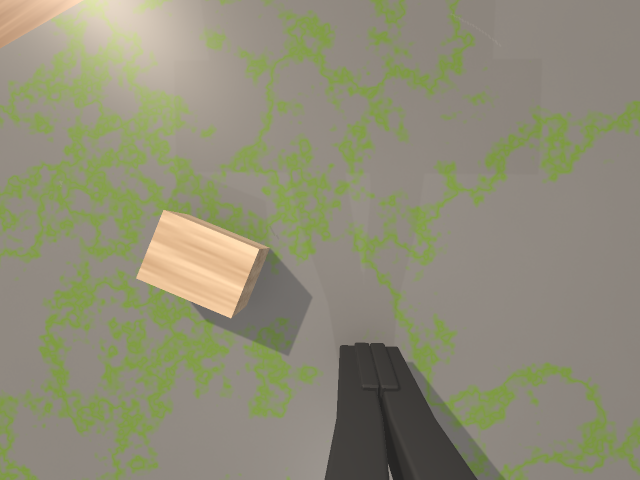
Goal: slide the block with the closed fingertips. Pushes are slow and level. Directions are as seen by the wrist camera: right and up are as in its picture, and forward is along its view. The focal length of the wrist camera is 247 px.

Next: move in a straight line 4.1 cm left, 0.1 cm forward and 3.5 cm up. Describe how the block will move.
It slides, and turns counterclockwise by about 20° (seen from above).

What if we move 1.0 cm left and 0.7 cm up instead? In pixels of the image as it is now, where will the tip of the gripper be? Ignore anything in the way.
(338, 342)

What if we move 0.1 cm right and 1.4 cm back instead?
(379, 386)
